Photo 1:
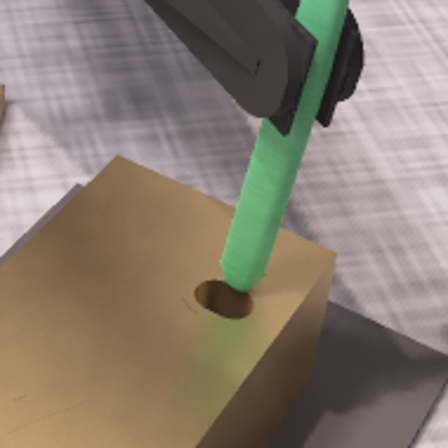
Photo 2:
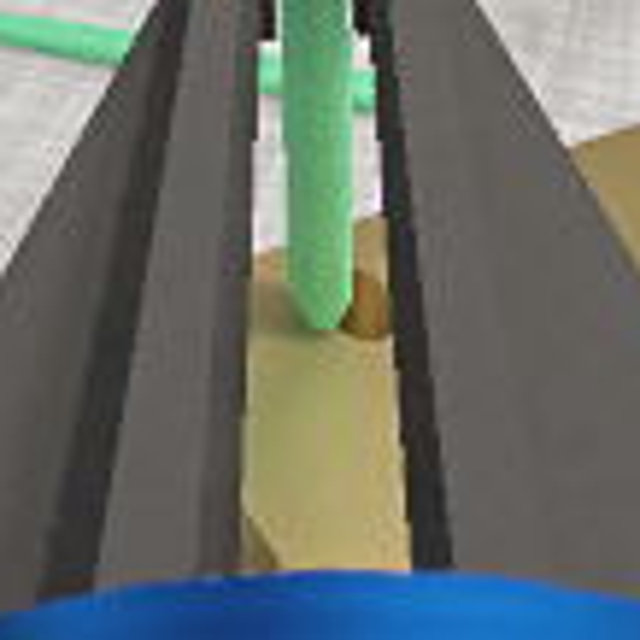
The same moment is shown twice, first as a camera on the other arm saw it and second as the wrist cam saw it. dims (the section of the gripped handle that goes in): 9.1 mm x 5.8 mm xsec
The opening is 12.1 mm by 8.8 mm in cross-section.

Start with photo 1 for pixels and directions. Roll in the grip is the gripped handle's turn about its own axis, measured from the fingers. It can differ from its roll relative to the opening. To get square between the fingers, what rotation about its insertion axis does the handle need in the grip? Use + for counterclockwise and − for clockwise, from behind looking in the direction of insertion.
-30°

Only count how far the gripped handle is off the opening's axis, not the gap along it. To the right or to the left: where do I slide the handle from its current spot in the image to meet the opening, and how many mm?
To the left, 2 mm

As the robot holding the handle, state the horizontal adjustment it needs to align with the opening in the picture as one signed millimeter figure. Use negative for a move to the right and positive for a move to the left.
+2 mm

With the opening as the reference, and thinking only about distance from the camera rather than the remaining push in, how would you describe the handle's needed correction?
Closer to the camera

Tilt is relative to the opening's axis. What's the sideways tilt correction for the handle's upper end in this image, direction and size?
Left, 6°
